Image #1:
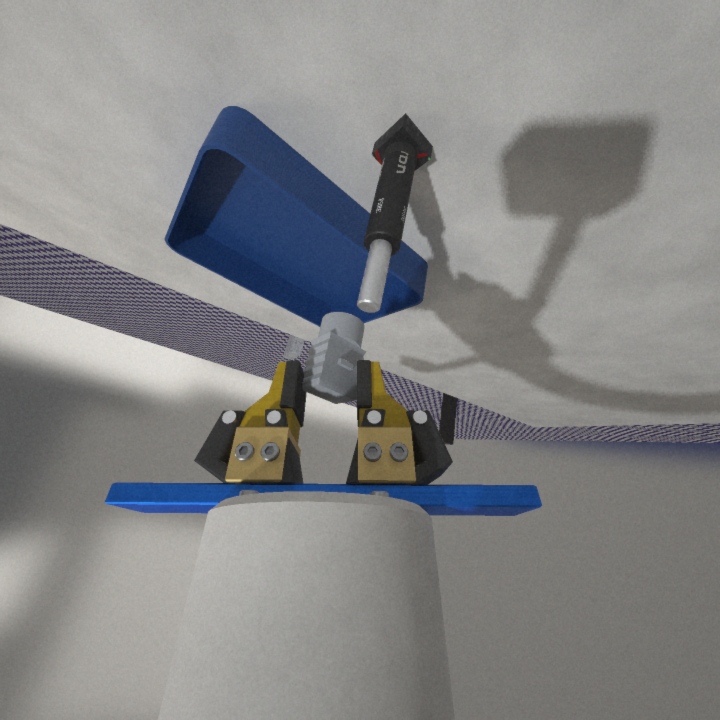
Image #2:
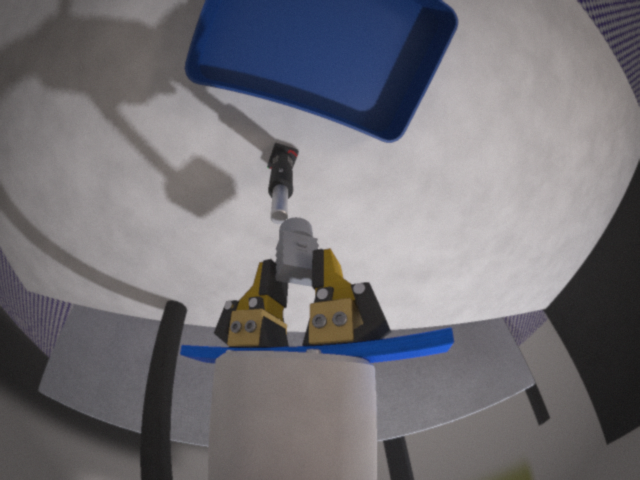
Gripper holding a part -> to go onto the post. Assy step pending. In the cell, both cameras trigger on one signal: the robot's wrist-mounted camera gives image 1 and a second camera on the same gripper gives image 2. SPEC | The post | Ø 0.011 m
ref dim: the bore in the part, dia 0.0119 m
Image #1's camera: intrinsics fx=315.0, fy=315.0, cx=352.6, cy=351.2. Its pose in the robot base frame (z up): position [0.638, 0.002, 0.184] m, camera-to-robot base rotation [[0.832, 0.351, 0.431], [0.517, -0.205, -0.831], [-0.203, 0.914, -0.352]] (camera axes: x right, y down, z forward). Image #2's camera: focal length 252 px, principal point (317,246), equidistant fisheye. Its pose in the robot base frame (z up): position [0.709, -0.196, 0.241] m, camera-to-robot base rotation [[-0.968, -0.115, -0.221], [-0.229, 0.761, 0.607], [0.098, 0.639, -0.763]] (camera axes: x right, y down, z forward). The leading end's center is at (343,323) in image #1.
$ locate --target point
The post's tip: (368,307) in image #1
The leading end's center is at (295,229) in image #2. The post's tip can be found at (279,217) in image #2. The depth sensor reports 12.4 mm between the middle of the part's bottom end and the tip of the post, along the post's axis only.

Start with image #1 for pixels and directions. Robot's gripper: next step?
Tilt the part's back end 5° farther from the camera, pivoting on its leading end. Move the part 9.3 mm right and 3.1 mm farther from the camera. Then slide it straight on.
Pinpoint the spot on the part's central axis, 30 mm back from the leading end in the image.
(329,386)
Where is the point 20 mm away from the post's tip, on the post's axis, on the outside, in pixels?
(359,346)
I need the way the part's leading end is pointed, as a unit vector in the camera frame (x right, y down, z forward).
[0.17, -0.88, 0.44]
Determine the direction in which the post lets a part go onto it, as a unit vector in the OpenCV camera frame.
[0.20, -0.91, 0.35]
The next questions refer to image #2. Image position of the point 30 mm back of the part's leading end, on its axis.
(297,270)
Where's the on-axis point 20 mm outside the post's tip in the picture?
(278,237)
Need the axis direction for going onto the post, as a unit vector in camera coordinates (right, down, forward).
[-0.10, -0.64, 0.76]
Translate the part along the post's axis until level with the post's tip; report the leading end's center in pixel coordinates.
(295,218)
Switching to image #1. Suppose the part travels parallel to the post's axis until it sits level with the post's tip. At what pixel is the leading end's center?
(349,299)
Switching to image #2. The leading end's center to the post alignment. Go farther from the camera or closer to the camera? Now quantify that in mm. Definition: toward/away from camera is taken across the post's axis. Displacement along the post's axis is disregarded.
closer, 0.2 mm
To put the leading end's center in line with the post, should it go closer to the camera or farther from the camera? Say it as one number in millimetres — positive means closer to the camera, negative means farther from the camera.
0.2
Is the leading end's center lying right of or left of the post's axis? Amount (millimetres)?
right, 9.8 mm
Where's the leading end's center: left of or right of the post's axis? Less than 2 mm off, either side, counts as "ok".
right
